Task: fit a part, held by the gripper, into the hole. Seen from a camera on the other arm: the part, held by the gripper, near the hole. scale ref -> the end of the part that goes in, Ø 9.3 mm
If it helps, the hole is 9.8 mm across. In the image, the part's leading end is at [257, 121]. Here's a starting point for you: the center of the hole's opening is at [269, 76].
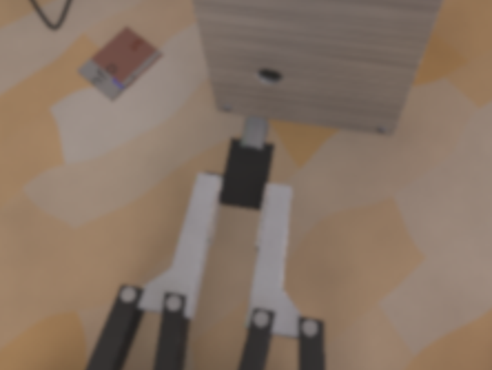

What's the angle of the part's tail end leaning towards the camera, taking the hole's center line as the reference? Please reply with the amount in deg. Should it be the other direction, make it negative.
-3

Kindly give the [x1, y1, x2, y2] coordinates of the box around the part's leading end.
[245, 116, 268, 126]

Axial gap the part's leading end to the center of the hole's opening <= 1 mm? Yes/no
no

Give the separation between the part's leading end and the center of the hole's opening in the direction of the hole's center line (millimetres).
18 mm

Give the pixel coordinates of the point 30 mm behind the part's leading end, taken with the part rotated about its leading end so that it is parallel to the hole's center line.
[241, 198]

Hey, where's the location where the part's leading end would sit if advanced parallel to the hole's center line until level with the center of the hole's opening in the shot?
[265, 79]
